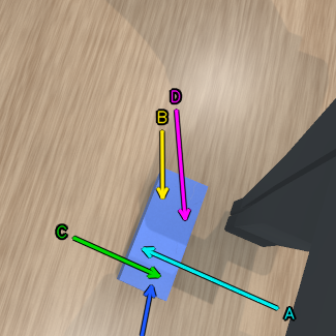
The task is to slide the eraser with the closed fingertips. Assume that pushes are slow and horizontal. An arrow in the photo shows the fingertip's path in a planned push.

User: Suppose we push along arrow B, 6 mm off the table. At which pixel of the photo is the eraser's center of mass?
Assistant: [162, 232]

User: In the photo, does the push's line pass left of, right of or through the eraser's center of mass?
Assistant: Through it

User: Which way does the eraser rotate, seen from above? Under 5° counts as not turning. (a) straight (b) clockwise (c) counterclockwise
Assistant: a
